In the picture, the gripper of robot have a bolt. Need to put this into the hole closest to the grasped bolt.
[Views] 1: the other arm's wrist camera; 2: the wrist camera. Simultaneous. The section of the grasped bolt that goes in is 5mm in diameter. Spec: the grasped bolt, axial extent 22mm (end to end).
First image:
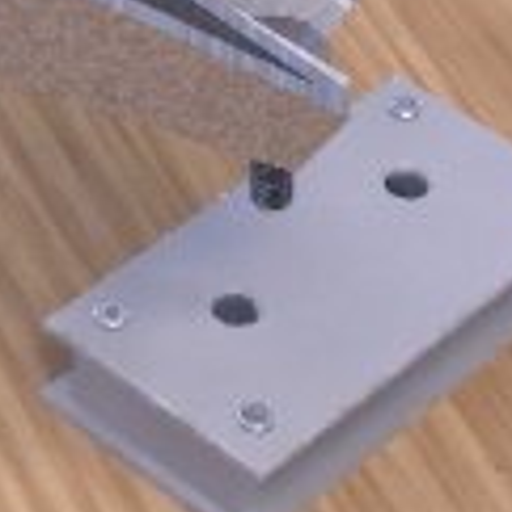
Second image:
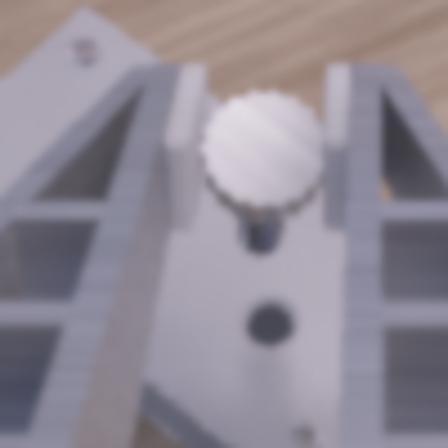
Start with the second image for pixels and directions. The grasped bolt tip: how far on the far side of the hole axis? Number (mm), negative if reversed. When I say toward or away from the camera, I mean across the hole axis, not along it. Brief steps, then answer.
The second image: leading end at x=260, y=235, hole at x=269, y=322
The first image: leading end at x=271, y=198, hole at x=235, y=305
Let g be the gap along the axis, d the offset away from the second image's camera, and s the offset to the right in the second image
s ≈ -0.5 mm
In the second image it looks 9.2 mm out along the axis: 0.42 g + 0.91 d = 9.2
In the first image it looks 12.6 mm out along the axis: 0.71 g + 0.09 d - 0.69 s = 12.6
Solving: g = 17.0 mm, d = 2.3 mm
So: 2.3

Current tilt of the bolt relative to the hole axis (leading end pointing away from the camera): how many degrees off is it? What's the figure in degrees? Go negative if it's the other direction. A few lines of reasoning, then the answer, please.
Leading end at x=260, y=235
20 mm back along its center line: x=265, y=158
If it were straight, that would be at x=254, y=139
The difference has a component of 18.7 px nearer to the camera
At about 8.98 px/mm, that's 18.7 / 8.98 = 2.1 mm
Its rear end leans asin(2.1 / 20) = 6° that way, so its leading end points further from the camera
So: 6

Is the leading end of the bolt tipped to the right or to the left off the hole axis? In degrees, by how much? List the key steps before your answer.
Leading end at x=260, y=235
20 mm back along its center line: x=265, y=158
If it were straight, that would be at x=254, y=139
The difference has a component of 9.9 px to the right
At about 10.47 px/mm, that's 9.9 / 10.47 = 0.9 mm
Its rear end leans asin(0.9 / 20) = 3° that way, so its leading end points to the left
So: Left, 3 degrees

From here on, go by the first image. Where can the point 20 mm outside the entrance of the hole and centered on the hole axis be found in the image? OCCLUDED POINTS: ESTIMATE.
x=253, y=179

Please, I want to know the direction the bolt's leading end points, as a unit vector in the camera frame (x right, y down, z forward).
[0.06, 0.65, 0.76]

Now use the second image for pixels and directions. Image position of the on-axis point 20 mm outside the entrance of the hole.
x=265, y=242

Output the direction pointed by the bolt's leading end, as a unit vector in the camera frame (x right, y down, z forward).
[-0.09, 0.44, 0.89]

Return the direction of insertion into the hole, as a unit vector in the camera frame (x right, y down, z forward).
[-0.03, 0.53, 0.85]

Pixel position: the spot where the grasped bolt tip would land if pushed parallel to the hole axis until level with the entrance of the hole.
x=264, y=303

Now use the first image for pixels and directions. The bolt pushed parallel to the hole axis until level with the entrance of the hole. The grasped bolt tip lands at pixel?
x=255, y=303

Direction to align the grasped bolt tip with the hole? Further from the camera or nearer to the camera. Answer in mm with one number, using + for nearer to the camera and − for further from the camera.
0.8

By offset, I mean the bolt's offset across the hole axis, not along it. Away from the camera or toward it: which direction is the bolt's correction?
Toward the camera.
